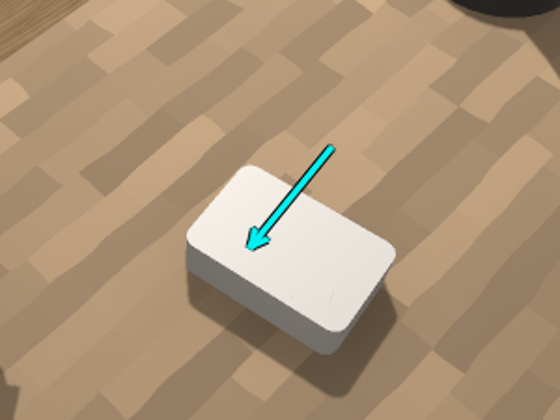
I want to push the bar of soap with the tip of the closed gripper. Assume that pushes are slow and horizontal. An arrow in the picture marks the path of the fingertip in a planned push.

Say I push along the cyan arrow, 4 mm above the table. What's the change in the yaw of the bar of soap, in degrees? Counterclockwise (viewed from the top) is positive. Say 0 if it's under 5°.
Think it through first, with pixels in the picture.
The push goes from (330, 148) to (251, 246).
In the picture, it goes mostly down.
The center of mass is at (287, 257). Projected to the push's height, it's at (285, 266).
The push's line passes left of the center of mass.
Pushing down, left of the center of mass, turns it counterclockwise.
Answer: 31
